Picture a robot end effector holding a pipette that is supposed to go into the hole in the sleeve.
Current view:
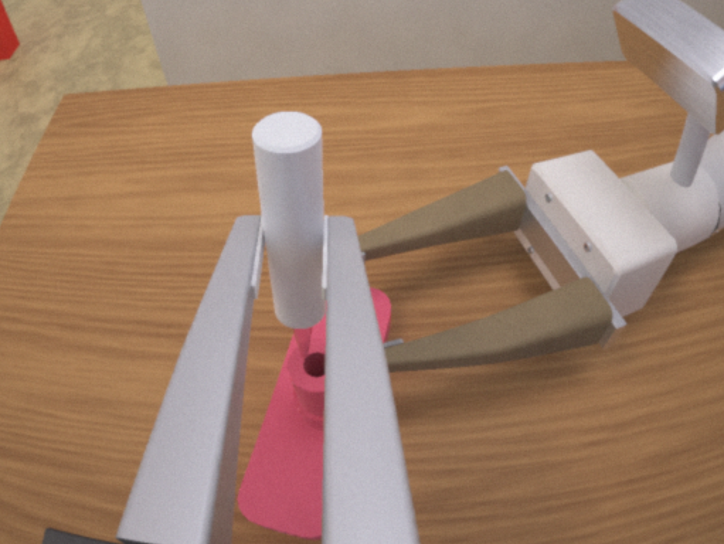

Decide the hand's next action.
Tilt the pipette's rear end 6° left and 7° toward the camera, pivoting on its tip. Move the pipette 3.6 mm right and 3.5 mm toward the camera. Then guide it straight in.
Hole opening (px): (317, 364)
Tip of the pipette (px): (304, 357)
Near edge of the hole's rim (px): (320, 376)
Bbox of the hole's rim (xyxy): [303, 352, 330, 377]
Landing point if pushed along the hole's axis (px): (305, 359)
